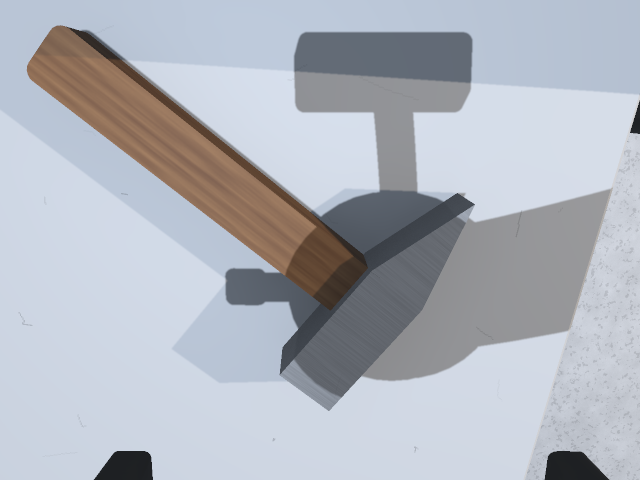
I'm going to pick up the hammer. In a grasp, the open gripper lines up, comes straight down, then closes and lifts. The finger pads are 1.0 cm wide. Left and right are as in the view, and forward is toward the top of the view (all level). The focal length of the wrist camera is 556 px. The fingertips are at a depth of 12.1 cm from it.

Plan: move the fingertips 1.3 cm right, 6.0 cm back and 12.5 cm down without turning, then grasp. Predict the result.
The fingers miss it, and close on air.

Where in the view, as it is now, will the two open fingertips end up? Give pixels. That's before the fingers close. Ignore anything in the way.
[265, 406] and [450, 406]
